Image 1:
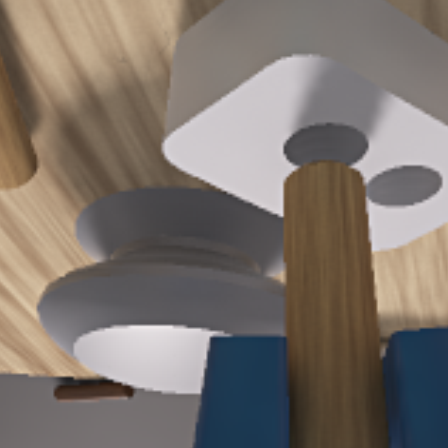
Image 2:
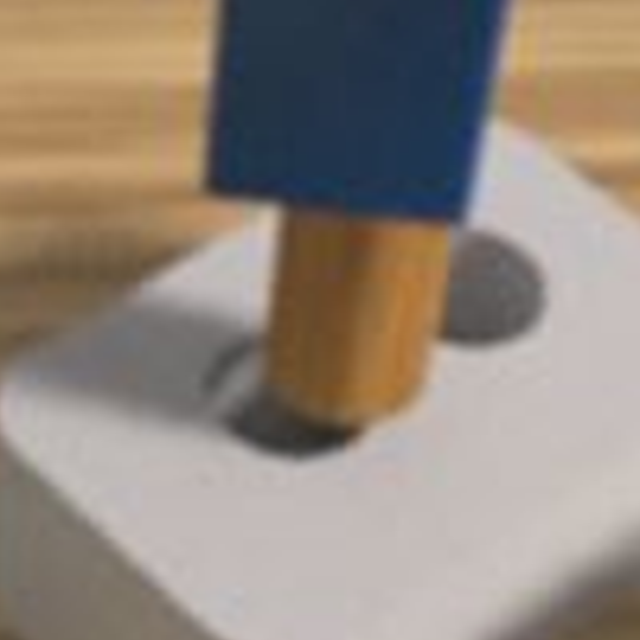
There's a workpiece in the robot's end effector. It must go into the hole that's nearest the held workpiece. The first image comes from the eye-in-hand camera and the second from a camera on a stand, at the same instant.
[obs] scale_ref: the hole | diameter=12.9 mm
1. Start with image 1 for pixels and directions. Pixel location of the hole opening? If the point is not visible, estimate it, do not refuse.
(326, 148)
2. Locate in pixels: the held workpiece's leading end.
(323, 176)
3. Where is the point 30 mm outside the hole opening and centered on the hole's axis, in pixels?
(337, 325)
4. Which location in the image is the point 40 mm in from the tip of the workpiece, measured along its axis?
(337, 422)
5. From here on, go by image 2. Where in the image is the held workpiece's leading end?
(342, 378)
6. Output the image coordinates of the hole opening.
(292, 394)
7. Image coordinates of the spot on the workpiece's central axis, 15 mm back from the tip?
(364, 233)
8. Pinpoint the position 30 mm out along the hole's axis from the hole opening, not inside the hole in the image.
(332, 94)
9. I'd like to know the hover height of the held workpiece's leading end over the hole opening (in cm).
0.3 cm
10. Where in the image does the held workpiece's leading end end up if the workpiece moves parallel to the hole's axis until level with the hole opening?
(338, 404)
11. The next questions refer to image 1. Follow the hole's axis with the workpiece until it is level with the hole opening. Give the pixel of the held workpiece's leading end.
(322, 161)
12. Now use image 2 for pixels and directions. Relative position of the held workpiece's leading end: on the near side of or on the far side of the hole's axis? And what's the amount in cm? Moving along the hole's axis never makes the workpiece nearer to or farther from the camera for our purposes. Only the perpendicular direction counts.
0.0 cm
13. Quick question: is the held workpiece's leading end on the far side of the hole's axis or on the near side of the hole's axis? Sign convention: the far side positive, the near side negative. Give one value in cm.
0.0
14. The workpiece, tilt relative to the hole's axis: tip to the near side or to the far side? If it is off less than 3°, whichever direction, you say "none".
none
